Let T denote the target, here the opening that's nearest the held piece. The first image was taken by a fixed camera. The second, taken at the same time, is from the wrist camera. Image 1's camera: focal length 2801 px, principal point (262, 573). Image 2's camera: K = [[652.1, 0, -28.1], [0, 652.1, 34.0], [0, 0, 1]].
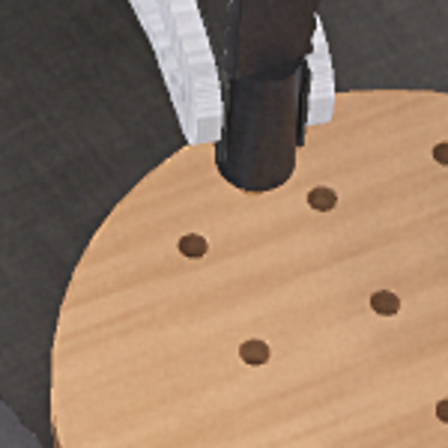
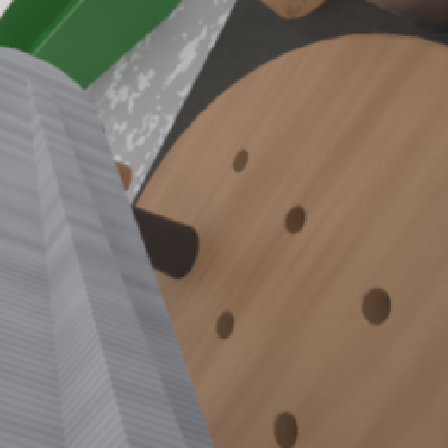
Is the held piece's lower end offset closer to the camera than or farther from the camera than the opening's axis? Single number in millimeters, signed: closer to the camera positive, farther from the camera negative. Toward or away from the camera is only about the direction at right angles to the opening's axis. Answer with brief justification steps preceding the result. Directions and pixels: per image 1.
Image 1: tip at (252, 184), opening at (255, 351)
Image 2: tip at (123, 182), opening at (374, 305)
Let g be the gap along the axis, d the offset away from image 1's camera, and s the offset to the right in image 1
s ≈ -4.4 mm
In image 1 it looks 29.1 mm out along the axis: 0.56 g + 0.83 d + 0.01 s = 29.1
In image 2 it looks 34.7 mm out along the axis: 0.72 g - 0.41 d + 0.56 s = 34.7
Solving: g = 51.7 mm, d = 0.2 mm
Answer: -0.2
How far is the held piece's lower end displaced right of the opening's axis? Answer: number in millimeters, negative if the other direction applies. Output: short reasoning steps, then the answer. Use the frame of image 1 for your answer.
Tip at (252, 184), opening at (255, 351)
Gap along the axis ≈ 51.7 mm
Pushed straight in, it lands at (232, 346)
Its miss has a component of 23.0 px left
Scale that way ≈ 5.18 px/mm
Offset = 23.0 / 5.18 = 4.4 mm
Answer: -4.4
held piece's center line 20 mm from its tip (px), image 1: (260, 114)
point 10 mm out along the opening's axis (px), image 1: (259, 322)
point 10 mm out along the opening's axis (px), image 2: (326, 284)
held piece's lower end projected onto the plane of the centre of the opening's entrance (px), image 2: (397, 300)
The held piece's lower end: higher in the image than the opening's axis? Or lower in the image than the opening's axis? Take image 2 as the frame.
higher
